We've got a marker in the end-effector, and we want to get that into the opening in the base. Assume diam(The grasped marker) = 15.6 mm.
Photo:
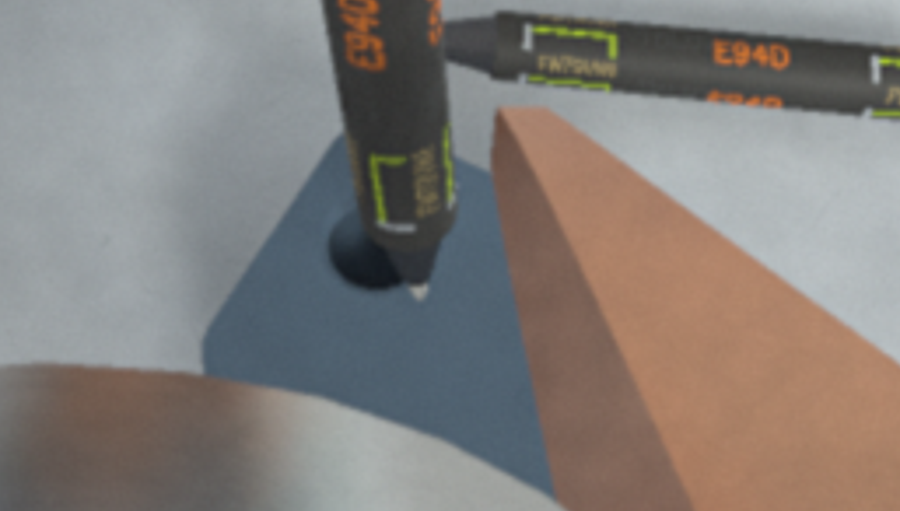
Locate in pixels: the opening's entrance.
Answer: (374, 242)
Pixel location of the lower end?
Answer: (419, 295)
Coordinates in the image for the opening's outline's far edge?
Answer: (378, 201)
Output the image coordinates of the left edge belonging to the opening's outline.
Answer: (327, 237)
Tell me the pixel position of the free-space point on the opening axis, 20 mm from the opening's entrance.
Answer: (378, 183)
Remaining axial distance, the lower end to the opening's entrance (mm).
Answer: 0 mm
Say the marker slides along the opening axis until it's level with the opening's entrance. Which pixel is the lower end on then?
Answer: (419, 296)
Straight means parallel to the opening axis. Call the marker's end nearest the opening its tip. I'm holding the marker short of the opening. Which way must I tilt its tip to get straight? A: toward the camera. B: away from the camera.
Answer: B
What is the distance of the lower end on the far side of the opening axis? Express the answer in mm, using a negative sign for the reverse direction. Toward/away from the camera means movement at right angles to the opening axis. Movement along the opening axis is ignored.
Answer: -9
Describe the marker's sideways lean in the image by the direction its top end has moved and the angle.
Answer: Left, 7°
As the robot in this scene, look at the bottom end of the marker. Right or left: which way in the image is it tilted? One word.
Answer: right
